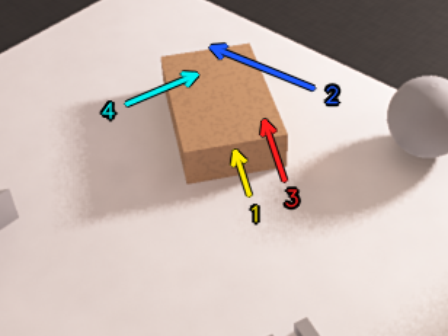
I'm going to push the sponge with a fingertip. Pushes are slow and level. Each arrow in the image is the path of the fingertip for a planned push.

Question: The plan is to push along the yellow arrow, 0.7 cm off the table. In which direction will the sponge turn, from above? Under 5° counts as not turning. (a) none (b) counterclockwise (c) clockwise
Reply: a
